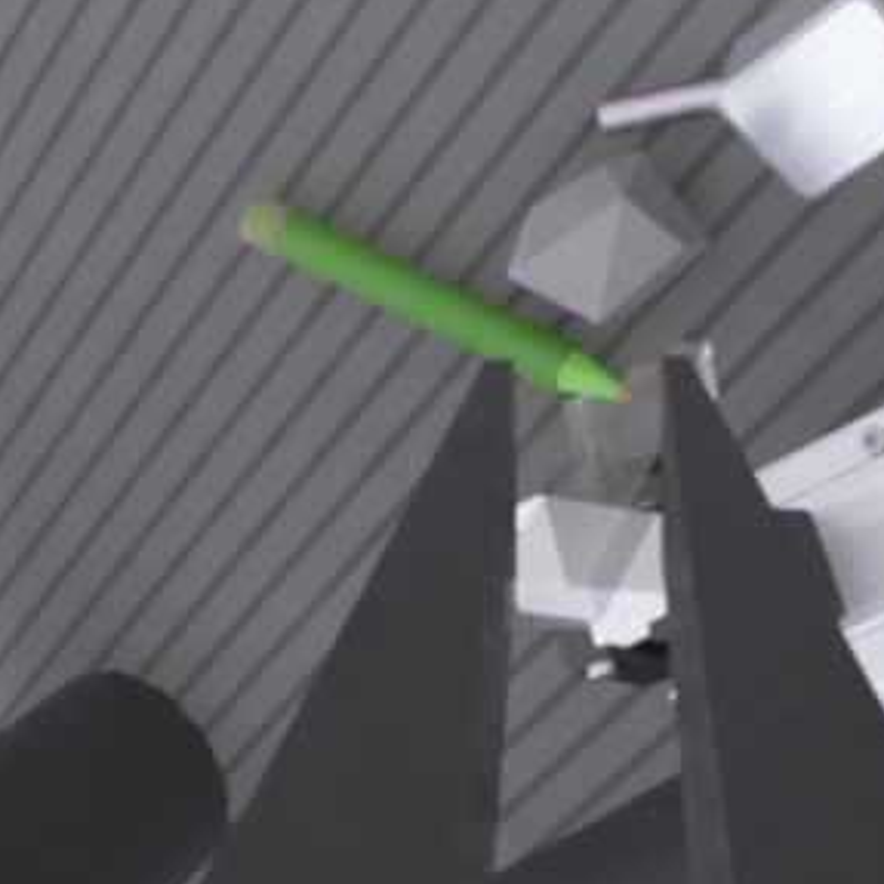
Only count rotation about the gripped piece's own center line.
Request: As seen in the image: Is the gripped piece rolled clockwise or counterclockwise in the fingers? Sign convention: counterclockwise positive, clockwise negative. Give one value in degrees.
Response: +10
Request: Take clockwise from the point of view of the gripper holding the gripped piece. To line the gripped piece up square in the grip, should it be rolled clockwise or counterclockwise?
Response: Clockwise
